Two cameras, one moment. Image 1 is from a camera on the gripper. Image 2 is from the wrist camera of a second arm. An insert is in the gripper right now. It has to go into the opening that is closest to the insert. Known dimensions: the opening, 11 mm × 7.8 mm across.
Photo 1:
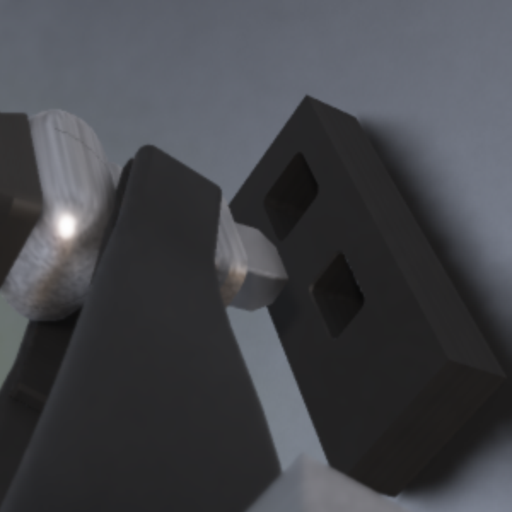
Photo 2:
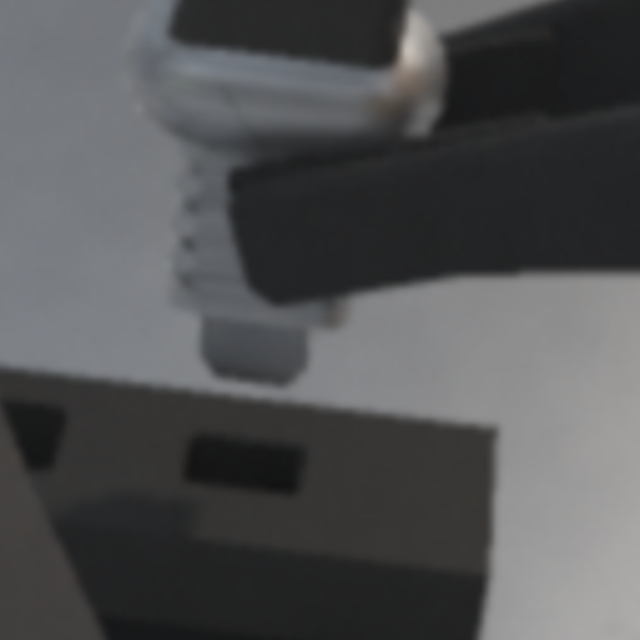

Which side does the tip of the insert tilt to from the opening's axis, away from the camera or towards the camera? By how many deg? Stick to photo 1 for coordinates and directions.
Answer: towards, 1°
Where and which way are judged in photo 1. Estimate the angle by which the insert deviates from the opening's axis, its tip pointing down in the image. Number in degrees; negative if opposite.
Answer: -2
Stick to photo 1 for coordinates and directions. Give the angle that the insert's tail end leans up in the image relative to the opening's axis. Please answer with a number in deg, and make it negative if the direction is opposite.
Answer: -2
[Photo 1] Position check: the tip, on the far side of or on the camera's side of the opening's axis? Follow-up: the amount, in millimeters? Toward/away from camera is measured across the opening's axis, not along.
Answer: 0.0 mm
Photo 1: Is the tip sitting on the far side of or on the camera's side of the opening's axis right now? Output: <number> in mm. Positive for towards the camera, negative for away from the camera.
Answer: 0.0
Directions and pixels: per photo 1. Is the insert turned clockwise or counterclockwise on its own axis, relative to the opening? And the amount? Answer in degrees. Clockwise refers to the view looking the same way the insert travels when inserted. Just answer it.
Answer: clockwise, 1°
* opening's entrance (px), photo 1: [335, 294]
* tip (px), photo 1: [273, 275]
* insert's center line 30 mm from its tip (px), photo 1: [65, 217]
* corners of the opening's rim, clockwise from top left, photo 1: [339, 249], [364, 301], [332, 341], [308, 288]
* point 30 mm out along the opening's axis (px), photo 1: [149, 232]
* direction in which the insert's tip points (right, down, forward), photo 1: [0.81, 0.23, 0.54]
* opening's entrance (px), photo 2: [243, 462]
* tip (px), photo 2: [253, 368]
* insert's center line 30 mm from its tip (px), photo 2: [282, 87]
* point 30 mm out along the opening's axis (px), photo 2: [271, 186]
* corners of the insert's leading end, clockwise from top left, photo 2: [219, 348], [294, 358], [288, 388], [213, 378]
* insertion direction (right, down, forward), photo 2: [-0.06, 0.82, 0.57]
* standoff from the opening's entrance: 10.8 mm
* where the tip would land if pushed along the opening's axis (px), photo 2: [244, 463]
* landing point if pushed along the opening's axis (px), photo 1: [335, 296]
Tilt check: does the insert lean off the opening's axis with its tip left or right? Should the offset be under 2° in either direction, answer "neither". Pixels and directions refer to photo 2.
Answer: neither
